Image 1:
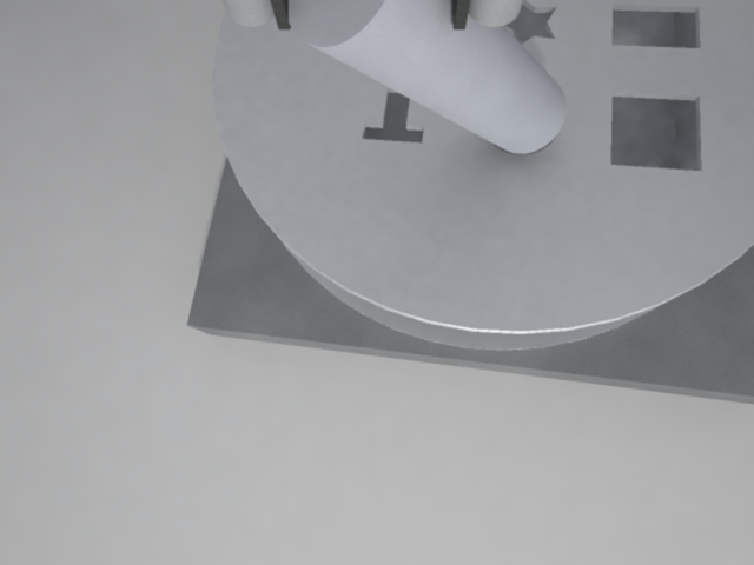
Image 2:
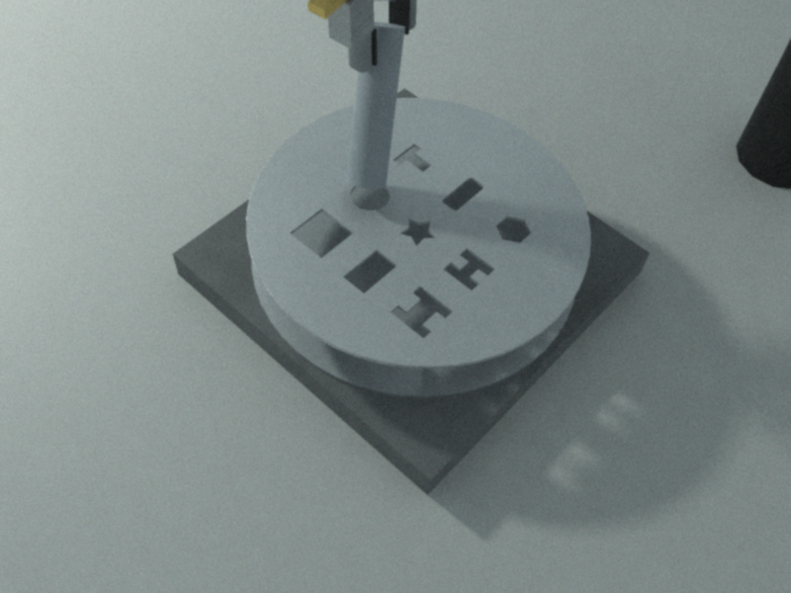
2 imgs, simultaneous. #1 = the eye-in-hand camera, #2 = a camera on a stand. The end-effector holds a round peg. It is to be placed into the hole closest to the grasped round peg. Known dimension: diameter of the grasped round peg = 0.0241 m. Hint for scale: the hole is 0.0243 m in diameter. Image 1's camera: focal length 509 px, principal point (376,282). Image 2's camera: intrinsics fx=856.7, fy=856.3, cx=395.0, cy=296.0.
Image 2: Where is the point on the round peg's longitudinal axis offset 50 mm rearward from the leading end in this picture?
(375,100)
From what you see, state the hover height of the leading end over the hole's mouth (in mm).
8.9 mm
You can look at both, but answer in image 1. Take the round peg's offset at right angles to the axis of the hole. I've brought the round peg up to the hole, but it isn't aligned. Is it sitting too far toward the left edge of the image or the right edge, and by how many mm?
The right edge, 0.9 mm
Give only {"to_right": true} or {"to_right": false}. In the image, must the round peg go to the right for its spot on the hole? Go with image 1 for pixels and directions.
{"to_right": false}
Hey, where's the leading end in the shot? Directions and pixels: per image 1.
(526,114)
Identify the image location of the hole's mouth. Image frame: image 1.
(521,121)
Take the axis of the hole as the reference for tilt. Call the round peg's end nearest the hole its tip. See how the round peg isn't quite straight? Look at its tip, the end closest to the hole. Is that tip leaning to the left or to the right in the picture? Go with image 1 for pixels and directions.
Right
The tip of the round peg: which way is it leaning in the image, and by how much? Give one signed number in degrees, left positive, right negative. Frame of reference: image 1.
-22.4°
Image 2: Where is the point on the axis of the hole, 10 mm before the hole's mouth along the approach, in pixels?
(370,184)
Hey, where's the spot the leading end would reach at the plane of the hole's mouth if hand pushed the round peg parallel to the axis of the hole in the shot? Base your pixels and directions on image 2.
(366,192)
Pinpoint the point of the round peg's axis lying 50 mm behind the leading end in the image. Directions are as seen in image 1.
(454,59)
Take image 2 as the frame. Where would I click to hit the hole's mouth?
(370,195)
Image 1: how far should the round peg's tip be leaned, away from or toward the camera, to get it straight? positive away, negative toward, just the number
-24.3°
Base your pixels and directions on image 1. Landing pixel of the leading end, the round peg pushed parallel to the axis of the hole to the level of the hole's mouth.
(521,130)
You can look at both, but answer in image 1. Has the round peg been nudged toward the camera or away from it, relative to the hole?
Toward it
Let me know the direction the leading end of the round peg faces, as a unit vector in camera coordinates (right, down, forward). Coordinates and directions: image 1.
[0.57, -0.02, 0.82]
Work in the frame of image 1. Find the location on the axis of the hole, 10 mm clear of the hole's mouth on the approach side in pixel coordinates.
(526,103)
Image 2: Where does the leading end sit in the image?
(366,183)
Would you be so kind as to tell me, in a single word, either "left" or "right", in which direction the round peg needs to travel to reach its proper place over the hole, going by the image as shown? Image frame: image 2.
right
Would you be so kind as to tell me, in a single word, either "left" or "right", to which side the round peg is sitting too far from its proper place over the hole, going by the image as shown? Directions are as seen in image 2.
left
